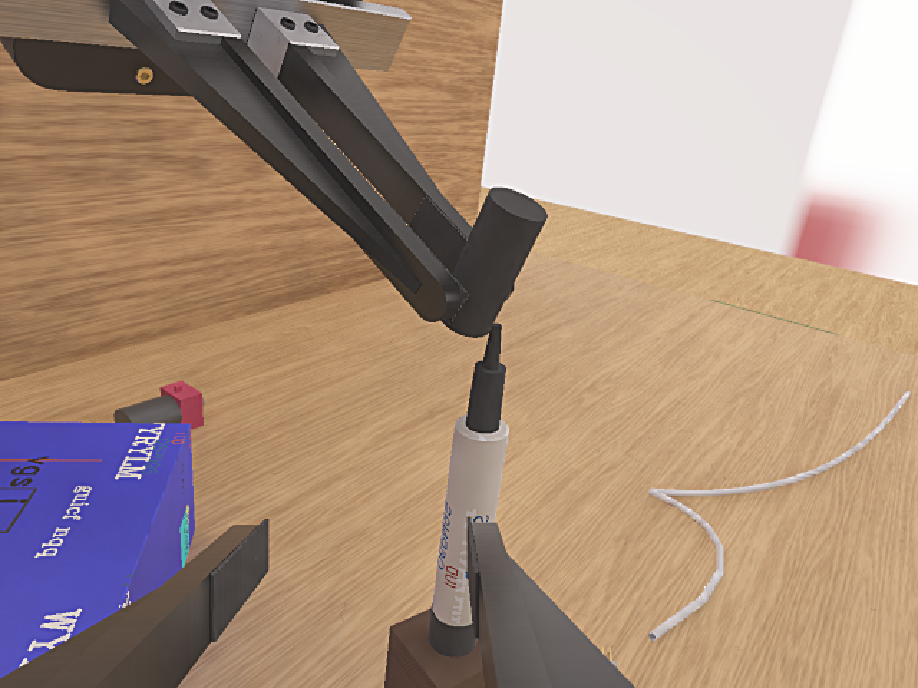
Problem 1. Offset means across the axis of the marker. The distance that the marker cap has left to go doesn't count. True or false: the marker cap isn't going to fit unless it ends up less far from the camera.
False
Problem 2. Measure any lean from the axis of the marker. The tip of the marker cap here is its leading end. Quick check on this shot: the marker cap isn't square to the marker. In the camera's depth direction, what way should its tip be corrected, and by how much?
Toward the camera, 11°
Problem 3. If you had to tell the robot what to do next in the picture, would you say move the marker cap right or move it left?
I'd say move it right.
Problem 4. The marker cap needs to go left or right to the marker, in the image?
Right
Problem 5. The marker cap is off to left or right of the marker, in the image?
Left
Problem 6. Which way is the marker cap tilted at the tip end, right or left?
Left
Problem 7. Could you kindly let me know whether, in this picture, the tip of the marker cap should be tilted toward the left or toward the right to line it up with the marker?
The tip should be tilted toward the right.
